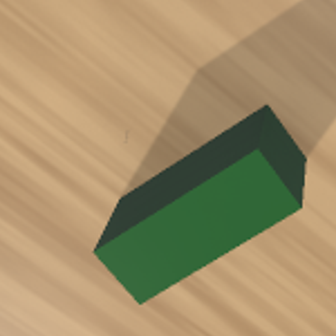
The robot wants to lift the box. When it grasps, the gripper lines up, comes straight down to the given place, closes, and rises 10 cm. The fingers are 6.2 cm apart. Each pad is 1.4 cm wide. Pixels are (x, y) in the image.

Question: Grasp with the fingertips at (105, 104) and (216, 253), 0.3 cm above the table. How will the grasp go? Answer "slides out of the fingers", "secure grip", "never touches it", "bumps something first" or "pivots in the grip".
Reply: secure grip
